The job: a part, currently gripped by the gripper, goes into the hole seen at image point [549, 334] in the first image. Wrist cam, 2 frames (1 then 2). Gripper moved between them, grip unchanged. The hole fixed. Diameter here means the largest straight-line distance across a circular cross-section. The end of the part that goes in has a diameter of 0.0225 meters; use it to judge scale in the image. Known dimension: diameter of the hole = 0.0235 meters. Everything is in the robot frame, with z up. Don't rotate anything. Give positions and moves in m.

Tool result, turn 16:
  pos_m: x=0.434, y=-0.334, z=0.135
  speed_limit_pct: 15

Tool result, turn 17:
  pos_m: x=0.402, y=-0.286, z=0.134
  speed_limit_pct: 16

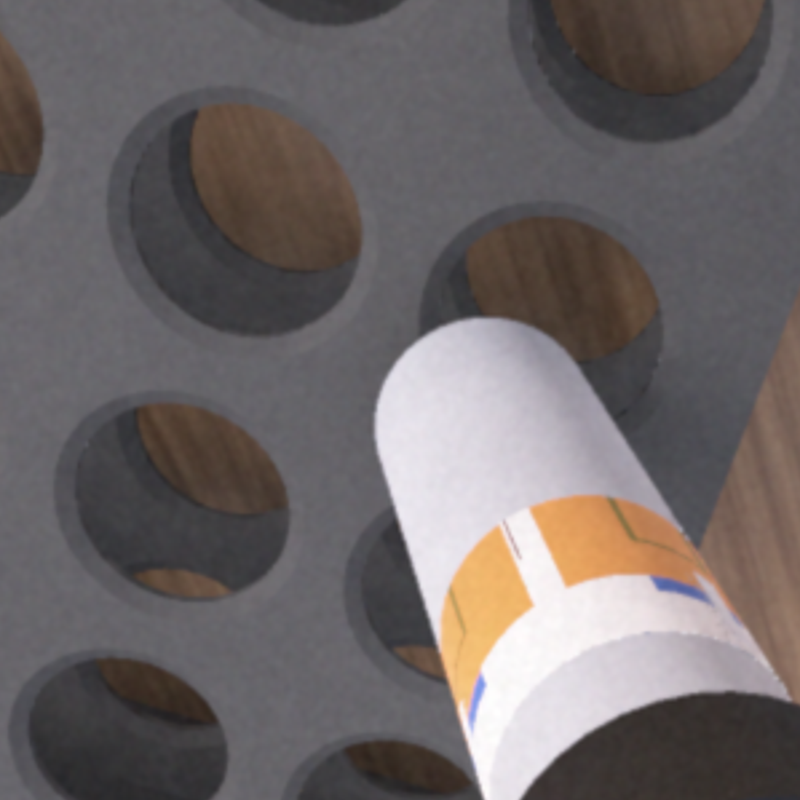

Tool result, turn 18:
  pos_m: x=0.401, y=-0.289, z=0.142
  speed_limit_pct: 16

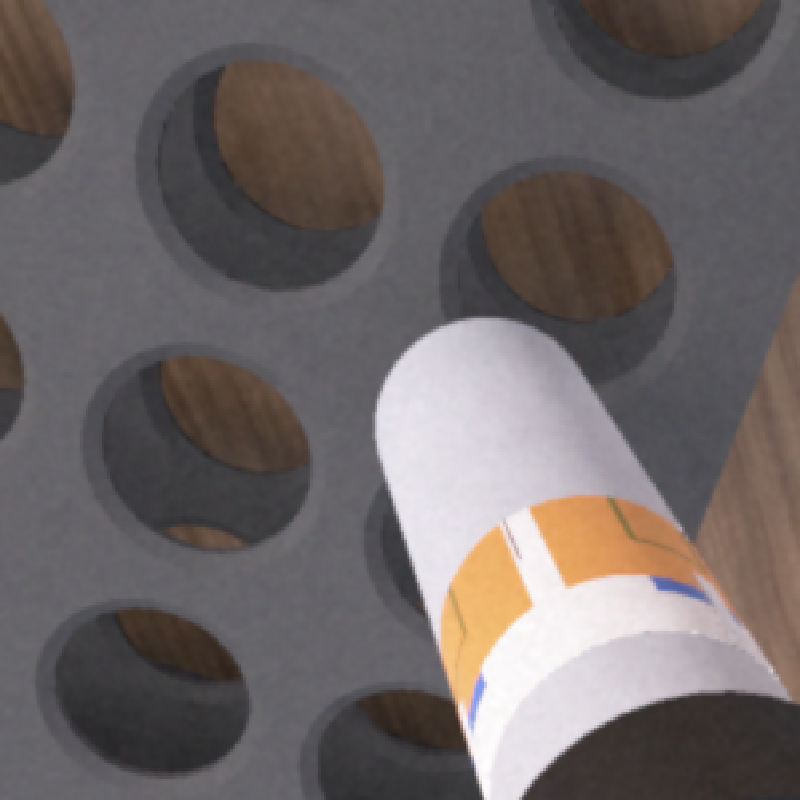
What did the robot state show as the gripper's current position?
x=0.401, y=-0.289, z=0.142
